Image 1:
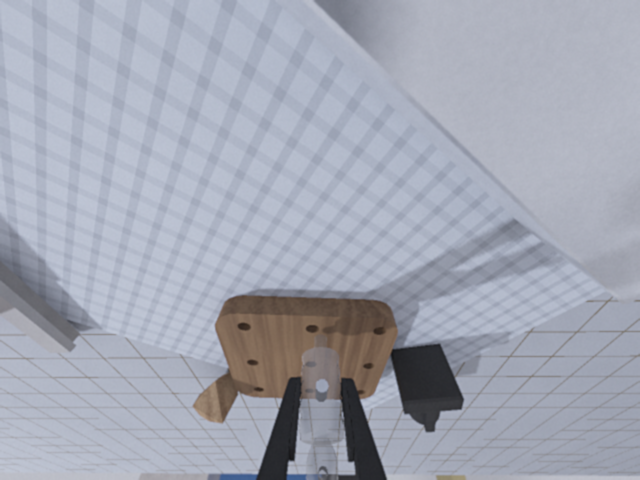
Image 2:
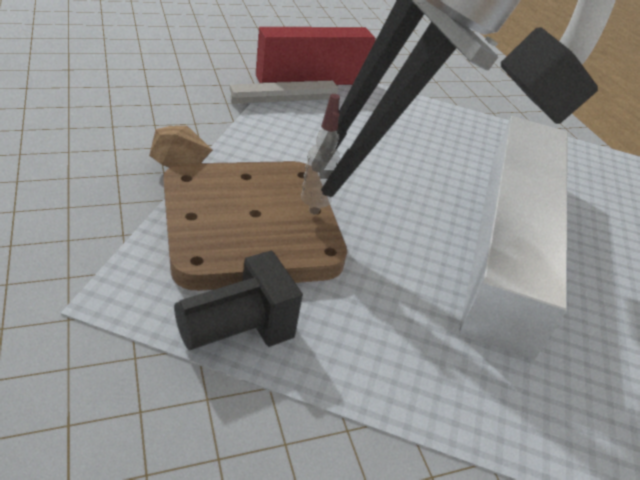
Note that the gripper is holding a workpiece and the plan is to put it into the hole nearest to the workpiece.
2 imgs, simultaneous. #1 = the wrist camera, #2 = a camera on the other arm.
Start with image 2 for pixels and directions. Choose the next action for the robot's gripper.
Move the workpiece 0.8 mm right and 4.0 mm away from the camera. Then guide it straight in.
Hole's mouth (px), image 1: (312, 328)
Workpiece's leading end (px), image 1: (320, 337)
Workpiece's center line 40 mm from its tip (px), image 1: (322, 464)
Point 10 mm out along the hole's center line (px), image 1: (311, 351)
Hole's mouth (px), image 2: (315, 210)
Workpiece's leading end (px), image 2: (313, 211)
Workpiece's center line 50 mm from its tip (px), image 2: (330, 121)
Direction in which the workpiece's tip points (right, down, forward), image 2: [-0.15, 0.72, 0.68]
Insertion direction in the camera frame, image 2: [-0.14, 0.73, 0.66]
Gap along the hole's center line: 2.7 mm
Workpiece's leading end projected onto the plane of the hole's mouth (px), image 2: (312, 215)
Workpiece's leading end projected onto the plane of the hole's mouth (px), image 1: (320, 332)
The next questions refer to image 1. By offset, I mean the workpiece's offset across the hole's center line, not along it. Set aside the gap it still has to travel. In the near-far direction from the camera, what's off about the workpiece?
It's too far from the camera.
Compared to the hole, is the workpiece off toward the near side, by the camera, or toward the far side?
Toward the far side, 2.2 mm.
